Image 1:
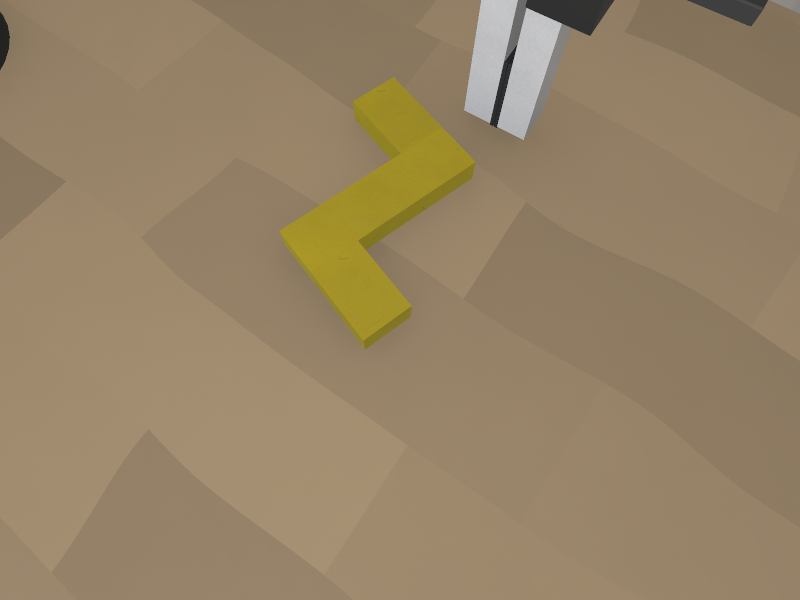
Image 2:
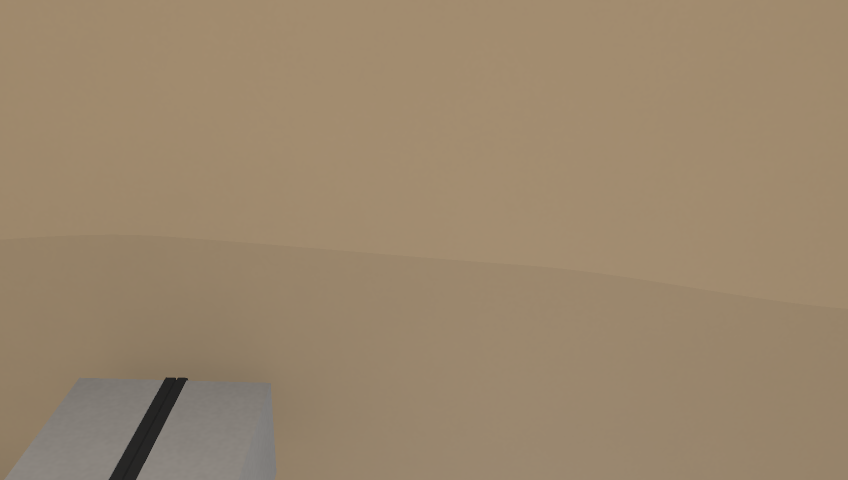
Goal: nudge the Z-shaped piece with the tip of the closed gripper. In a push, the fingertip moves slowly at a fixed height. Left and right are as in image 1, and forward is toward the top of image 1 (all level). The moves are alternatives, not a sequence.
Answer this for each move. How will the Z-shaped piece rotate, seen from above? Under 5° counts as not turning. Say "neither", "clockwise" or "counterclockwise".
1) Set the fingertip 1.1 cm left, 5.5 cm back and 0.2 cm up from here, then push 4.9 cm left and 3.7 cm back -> clockwise
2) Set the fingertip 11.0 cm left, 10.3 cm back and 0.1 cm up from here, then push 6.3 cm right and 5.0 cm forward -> counterclockwise
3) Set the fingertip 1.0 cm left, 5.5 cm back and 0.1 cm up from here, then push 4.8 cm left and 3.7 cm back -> clockwise
